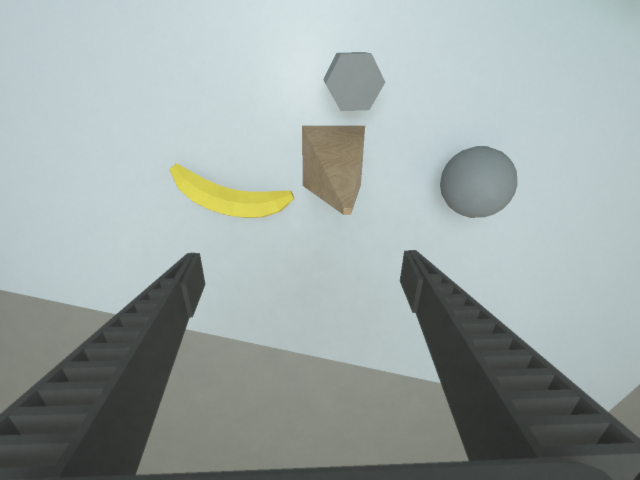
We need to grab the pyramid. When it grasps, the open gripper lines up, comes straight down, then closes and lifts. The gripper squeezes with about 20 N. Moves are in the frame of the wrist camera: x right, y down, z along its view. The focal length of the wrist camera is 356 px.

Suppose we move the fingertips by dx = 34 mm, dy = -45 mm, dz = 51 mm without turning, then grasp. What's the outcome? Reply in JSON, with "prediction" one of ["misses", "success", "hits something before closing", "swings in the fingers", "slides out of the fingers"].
{"prediction": "misses"}

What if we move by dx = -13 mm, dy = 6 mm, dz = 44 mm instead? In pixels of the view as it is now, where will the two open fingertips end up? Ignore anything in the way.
(205, 273) and (361, 271)

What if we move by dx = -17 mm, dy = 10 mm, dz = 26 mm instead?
(186, 284) and (358, 281)

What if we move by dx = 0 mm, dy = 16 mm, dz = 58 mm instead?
(234, 287) and (380, 285)

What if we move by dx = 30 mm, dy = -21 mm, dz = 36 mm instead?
(279, 224) and (440, 222)
